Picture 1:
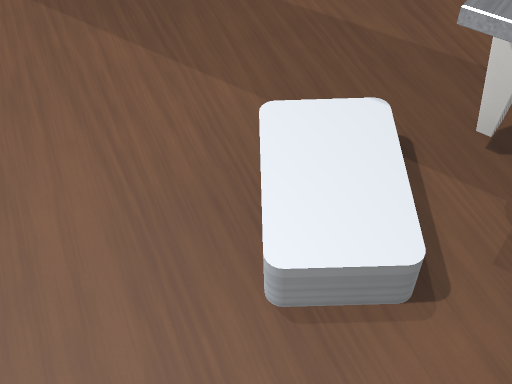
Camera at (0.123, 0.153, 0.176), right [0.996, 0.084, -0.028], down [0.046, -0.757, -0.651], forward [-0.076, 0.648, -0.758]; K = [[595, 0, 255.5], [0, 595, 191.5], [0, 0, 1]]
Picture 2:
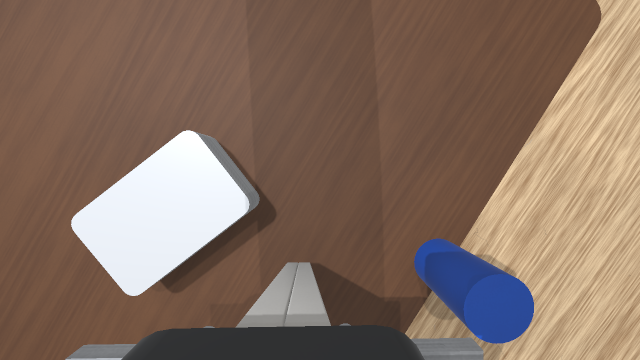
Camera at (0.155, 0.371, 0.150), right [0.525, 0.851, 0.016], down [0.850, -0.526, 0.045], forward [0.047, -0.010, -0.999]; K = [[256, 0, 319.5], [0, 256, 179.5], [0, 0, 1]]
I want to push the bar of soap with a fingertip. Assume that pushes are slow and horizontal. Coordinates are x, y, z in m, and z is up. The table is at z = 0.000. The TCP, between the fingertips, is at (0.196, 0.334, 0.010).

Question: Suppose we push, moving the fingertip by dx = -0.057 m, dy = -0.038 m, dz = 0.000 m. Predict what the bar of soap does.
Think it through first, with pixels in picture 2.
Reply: The push goes from (298, 267) to (185, 217).
In picture 2, it goes mostly left.
The center of mass is at (173, 210).
The push's line passes through the center of mass.
Pushing left, through the center of mass, slides it with almost no turn.
Answer: It slides along with almost no turn.
